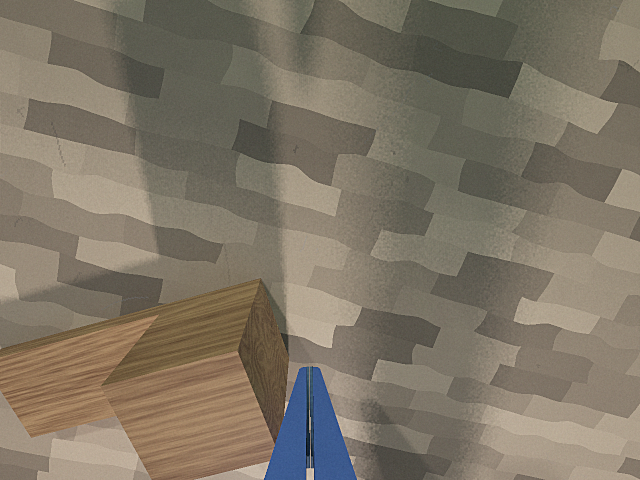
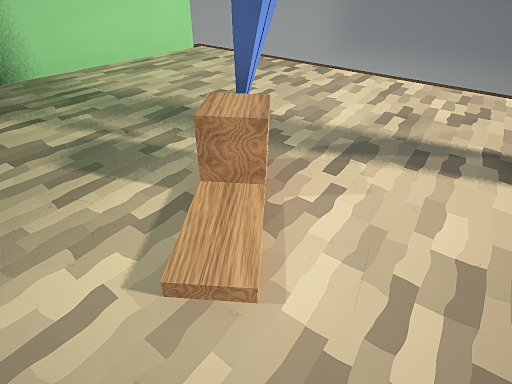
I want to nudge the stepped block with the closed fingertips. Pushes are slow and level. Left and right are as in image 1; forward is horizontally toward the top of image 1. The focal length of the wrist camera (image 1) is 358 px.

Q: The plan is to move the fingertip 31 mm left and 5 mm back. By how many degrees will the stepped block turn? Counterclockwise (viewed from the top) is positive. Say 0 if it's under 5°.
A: 0

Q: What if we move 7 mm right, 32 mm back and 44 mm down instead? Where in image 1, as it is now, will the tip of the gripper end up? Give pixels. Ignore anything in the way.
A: [322, 370]

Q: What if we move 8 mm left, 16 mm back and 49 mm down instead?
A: [294, 338]

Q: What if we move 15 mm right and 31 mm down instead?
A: [340, 330]
